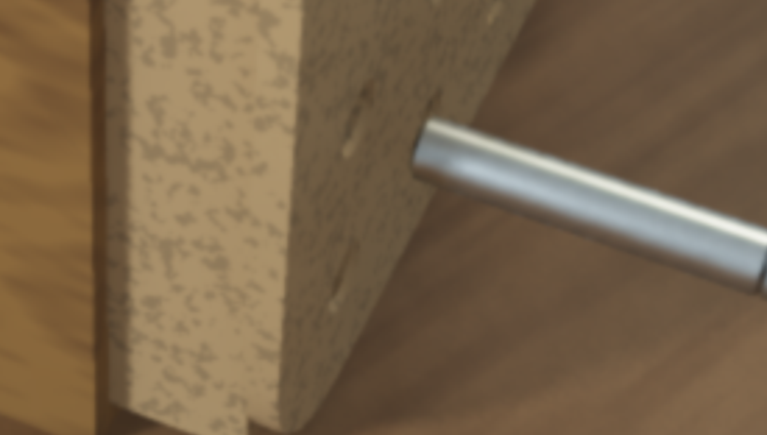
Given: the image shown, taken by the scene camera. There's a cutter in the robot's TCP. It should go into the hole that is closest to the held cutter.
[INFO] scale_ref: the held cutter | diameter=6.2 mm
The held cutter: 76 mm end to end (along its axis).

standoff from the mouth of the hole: 6 mm
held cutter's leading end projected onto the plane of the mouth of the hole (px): [355, 123]

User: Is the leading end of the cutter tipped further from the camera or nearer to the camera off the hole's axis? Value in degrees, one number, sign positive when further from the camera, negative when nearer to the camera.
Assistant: 0.0
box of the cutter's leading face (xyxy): [408, 120, 428, 170]
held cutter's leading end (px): [418, 145]
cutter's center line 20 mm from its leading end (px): [619, 214]

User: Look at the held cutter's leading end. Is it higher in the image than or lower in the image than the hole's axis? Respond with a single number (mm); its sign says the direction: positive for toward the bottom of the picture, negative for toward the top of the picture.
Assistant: 1

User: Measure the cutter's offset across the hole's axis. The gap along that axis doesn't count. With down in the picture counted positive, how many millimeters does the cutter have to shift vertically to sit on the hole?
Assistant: -1 mm
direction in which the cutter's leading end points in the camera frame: [-0.93, -0.29, 0.23]
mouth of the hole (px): [359, 117]
